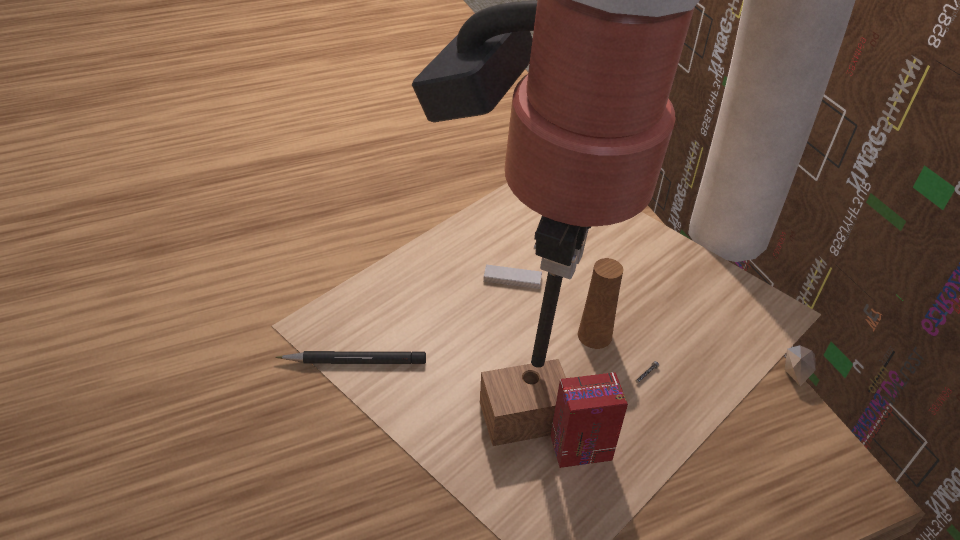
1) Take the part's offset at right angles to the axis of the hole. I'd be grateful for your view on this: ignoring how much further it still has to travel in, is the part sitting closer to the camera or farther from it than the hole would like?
farther

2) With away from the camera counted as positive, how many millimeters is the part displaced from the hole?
5 mm

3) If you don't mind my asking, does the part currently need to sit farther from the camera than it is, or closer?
closer

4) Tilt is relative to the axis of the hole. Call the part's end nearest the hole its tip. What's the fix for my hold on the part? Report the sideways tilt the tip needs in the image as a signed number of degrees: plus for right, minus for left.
2°

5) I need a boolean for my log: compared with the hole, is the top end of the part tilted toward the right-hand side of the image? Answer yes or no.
yes

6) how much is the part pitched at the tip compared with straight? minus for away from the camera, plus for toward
-2°

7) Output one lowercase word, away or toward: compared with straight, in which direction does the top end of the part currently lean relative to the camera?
toward

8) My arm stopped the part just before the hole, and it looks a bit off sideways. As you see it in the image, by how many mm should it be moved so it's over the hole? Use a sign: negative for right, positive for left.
+3 mm

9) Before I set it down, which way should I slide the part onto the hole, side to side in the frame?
Left

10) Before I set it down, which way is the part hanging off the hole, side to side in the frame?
Right
